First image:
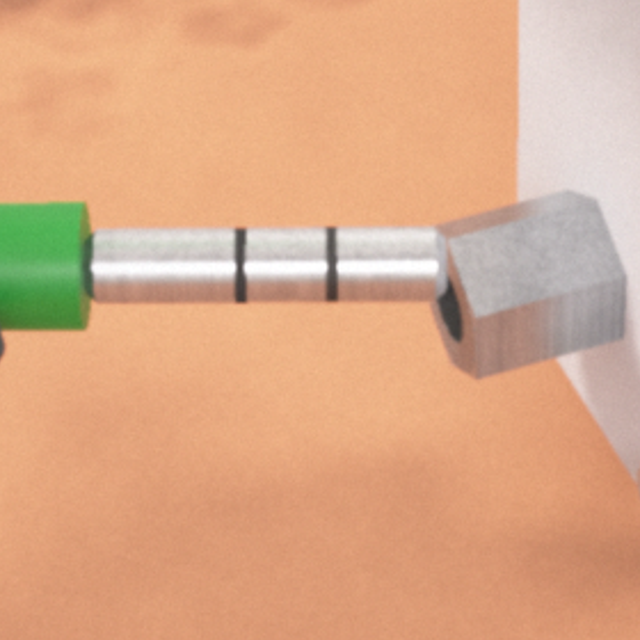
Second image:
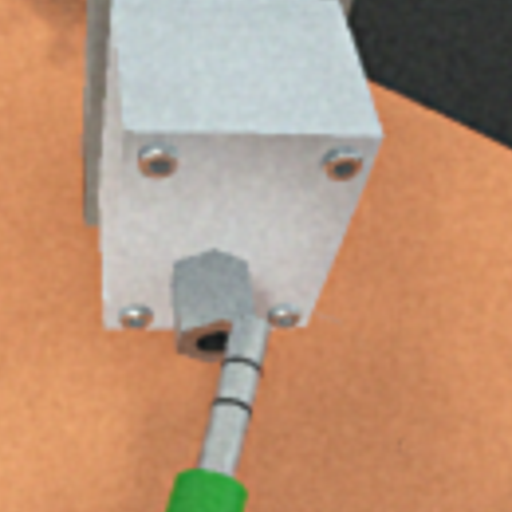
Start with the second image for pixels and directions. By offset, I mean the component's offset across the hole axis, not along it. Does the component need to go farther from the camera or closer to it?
Farther from the camera, by 7.4 mm.

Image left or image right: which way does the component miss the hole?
Image right

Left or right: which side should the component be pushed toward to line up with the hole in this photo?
left

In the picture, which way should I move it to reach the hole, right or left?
left

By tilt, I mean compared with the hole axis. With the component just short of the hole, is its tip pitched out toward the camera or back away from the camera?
Back away from the camera

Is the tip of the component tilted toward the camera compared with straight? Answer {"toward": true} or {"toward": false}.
{"toward": false}

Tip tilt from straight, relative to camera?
8° away from the camera.

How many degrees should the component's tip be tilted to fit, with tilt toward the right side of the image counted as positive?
-17°

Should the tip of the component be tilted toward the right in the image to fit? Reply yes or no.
no
